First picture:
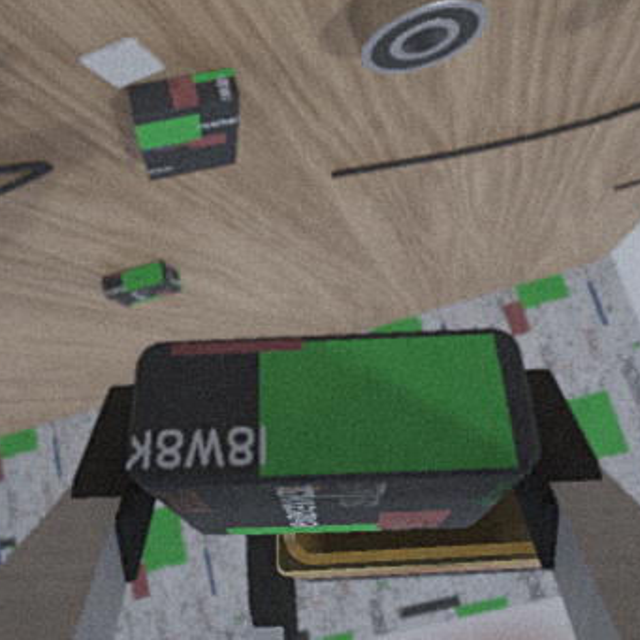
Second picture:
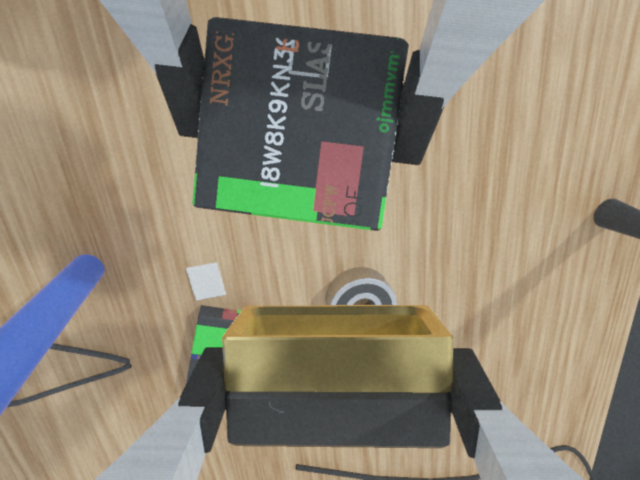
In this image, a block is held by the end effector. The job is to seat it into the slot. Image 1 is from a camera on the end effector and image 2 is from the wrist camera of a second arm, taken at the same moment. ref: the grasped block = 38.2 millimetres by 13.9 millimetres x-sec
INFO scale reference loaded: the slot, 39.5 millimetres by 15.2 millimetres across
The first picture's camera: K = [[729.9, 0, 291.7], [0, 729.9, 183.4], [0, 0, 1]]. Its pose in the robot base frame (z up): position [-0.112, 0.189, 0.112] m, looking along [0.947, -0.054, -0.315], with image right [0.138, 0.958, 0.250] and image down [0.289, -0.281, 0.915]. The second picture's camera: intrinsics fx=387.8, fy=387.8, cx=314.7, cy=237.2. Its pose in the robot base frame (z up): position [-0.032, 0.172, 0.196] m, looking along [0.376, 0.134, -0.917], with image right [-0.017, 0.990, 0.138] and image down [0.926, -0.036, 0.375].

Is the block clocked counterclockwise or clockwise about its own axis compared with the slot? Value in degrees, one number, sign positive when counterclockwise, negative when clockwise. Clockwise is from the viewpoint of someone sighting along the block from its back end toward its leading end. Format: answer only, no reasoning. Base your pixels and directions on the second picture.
0
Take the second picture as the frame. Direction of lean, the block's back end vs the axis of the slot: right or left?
Right
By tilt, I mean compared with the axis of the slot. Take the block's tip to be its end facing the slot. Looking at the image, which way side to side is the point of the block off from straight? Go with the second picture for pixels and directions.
Left
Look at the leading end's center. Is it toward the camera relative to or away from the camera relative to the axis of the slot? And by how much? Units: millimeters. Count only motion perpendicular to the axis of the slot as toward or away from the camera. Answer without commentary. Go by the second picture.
0 mm
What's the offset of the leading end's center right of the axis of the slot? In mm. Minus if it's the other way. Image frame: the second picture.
-10
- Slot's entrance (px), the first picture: [412, 494]
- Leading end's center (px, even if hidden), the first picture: [332, 476]
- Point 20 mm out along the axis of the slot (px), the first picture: [404, 471]
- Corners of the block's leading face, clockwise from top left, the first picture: [199, 432], [462, 423], [477, 522], [194, 532]
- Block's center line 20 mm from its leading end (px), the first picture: [330, 441]
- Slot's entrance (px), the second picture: [335, 319]
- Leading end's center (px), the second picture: [288, 217]
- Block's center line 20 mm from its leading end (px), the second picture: [300, 120]
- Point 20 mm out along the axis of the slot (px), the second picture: [334, 228]
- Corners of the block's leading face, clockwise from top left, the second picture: [191, 207], [212, 204], [373, 225], [379, 231]
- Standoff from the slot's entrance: 23 mm
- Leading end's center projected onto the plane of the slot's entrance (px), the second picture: [291, 319]
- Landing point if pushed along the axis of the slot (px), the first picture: [353, 500]
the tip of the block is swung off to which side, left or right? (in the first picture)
left
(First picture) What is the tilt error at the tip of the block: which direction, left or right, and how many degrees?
Left, 8°
